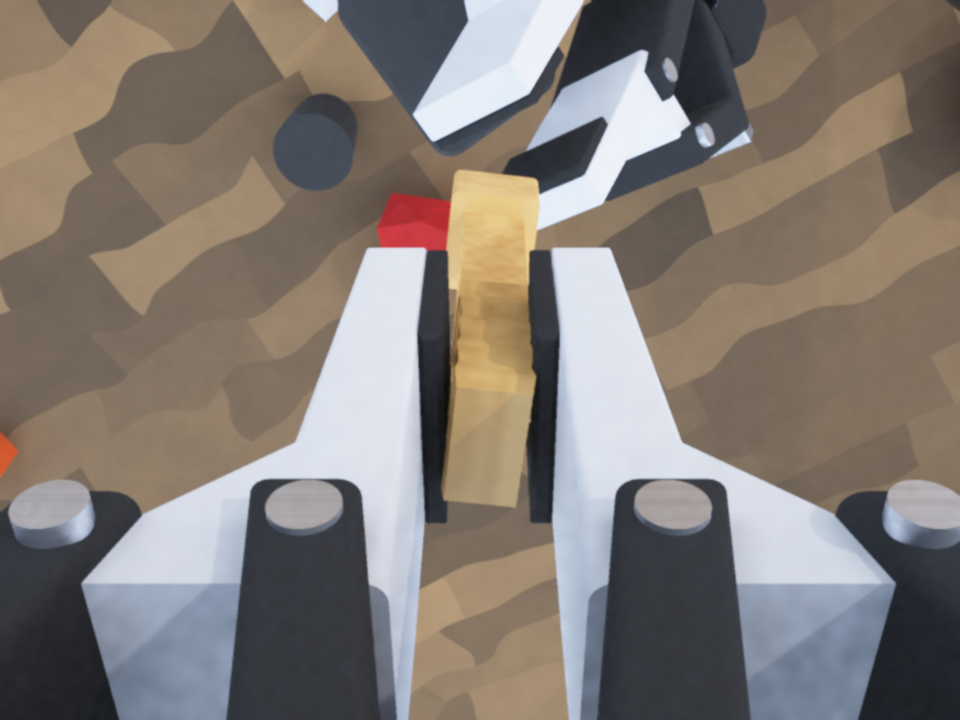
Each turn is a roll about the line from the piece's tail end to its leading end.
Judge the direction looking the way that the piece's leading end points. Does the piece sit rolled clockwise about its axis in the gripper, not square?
Yes
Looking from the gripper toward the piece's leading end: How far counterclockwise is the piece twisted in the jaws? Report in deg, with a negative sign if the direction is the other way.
-7
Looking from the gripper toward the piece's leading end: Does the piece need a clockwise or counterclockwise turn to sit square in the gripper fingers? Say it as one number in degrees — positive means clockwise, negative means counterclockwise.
-7
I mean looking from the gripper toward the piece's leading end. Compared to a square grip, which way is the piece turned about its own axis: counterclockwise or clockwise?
Clockwise
